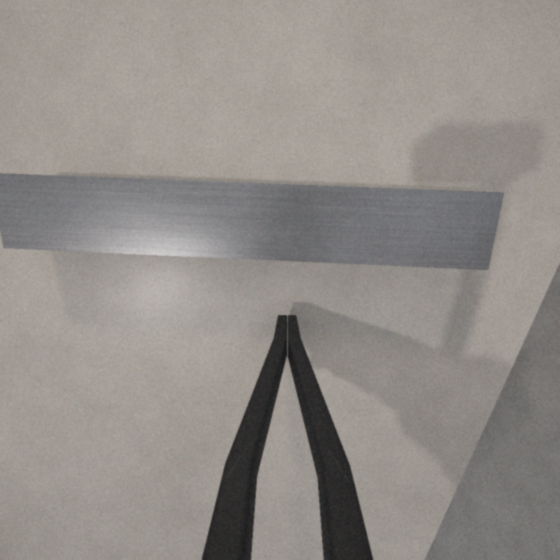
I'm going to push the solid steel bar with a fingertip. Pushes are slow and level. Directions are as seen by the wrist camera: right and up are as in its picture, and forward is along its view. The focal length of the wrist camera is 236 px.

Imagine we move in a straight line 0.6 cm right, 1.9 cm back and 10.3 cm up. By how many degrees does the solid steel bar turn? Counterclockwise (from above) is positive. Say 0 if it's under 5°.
27

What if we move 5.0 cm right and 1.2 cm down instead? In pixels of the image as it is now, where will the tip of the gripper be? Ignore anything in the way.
[362, 343]

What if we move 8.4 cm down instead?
[287, 453]

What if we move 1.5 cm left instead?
[265, 325]
